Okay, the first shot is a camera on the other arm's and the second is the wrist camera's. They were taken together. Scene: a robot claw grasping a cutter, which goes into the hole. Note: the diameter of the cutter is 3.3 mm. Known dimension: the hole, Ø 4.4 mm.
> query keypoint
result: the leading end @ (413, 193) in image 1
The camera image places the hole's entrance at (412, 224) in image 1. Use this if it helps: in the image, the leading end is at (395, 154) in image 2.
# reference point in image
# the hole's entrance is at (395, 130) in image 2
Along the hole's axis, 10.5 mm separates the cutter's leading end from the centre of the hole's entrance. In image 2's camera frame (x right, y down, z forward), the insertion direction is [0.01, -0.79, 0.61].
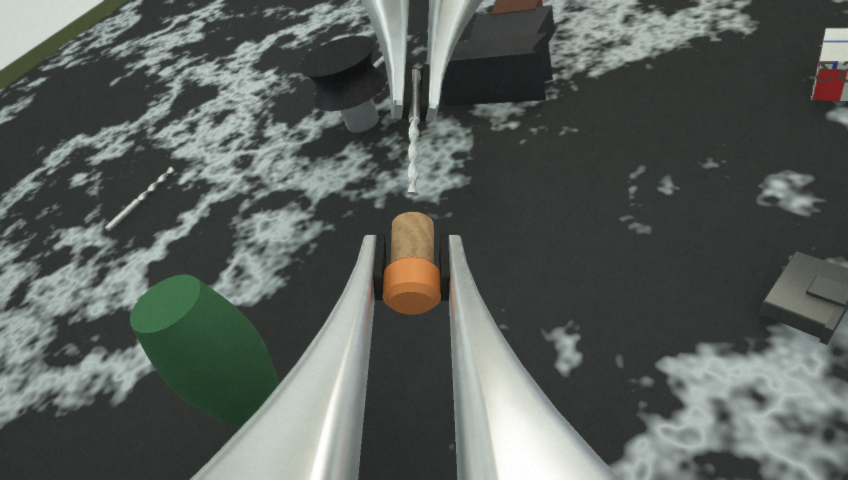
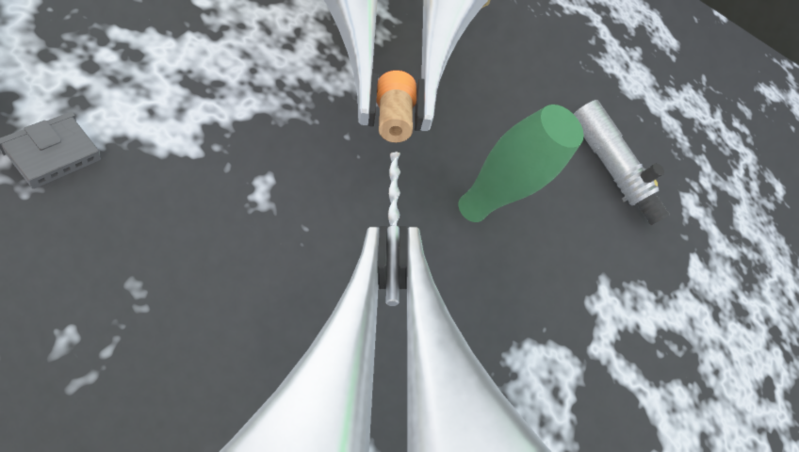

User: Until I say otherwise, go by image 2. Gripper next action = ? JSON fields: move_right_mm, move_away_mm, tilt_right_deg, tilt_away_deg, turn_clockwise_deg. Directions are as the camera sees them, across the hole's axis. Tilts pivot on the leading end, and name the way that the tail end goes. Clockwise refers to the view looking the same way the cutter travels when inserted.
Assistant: {"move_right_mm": 0.0, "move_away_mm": 0.0, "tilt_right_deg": 0, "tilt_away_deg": 0, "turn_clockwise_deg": 0}
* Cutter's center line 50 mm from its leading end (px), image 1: (415, 78)
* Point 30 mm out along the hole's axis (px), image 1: (414, 143)
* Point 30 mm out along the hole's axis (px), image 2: (394, 201)
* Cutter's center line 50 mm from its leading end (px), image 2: (392, 293)
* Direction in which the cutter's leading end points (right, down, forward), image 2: [0.01, -0.79, 0.61]
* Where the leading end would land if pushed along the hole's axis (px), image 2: (395, 130)
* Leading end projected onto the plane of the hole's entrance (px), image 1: (412, 224)
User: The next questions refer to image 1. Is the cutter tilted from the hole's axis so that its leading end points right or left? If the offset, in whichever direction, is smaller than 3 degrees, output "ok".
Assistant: ok
